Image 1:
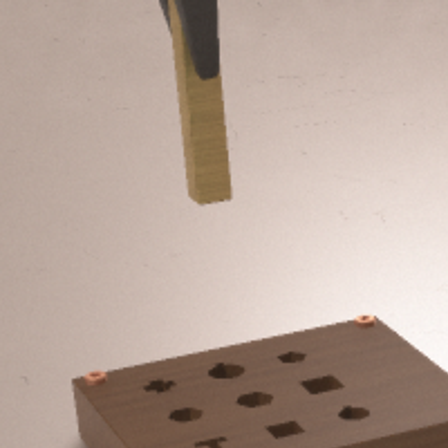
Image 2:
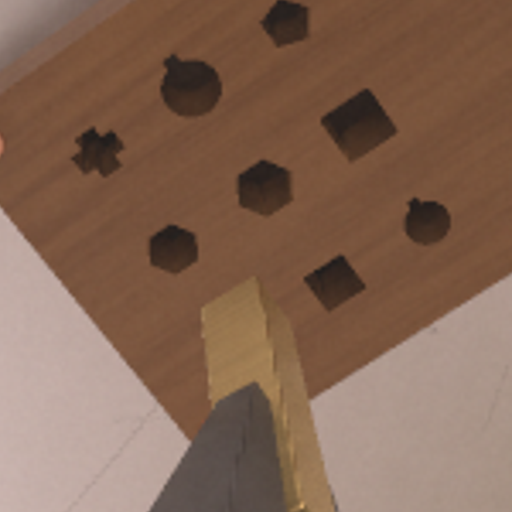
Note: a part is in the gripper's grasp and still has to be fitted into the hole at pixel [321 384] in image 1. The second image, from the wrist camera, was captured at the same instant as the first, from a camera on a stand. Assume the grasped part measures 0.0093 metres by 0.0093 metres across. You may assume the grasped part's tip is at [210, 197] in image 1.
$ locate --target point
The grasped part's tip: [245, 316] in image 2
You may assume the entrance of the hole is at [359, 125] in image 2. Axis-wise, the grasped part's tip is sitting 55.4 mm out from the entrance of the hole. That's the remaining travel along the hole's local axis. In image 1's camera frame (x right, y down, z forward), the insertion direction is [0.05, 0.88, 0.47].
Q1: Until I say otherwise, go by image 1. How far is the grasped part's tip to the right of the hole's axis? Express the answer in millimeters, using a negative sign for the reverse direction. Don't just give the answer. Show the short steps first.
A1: Tip at [210, 197], hole at [321, 384]
Gap along the axis ≈ 55.4 mm
Pushed straight in, it lands at [229, 395]
Its miss has a component of 92.9 px left
Scale that way ≈ 3.7 px/mm
Offset = 92.9 / 3.7 = 25.1 mm
Final answer: -25.1
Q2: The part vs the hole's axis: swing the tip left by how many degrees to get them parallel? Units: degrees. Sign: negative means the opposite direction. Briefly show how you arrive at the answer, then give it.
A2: Tip at [210, 197]
30 mm back along its center line: [198, 81]
If it were straight, that would be at [198, 81]
The difference has a component of 0.0 px right
At about 4.03 px/mm, that's 0.0 / 4.03 = 0.0 mm
Its back end leans asin(0.0 / 30) = 0° that way
Final answer: 0
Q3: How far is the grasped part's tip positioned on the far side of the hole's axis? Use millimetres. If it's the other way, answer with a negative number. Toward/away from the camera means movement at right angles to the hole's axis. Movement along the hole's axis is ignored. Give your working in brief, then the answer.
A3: Image 1: tip at [210, 197], hole at [321, 384]
Image 2: tip at [245, 316], hole at [359, 125]
Let g be the gap along the axis, d the offset away from image 1's camera, and s the offset to the right in image 1
s ≈ -25.1 mm
In image 1 it looks 49.6 mm out along the axis: 0.92 g + 0.39 d + 0.01 s = 49.6
In image 2 it looks 17.1 mm out along the axis: 0.34 g - 0.93 d + 0.17 s = 17.1
Solving: g = 55.3 mm, d = -2.7 mm
Final answer: -2.7
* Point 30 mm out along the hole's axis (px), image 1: [314, 280]
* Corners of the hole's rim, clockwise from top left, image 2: [318, 119], [367, 86], [399, 131], [350, 164]
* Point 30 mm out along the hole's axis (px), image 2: [387, 186]
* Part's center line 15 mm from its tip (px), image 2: [254, 368]
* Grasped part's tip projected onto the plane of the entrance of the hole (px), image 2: [221, 178]
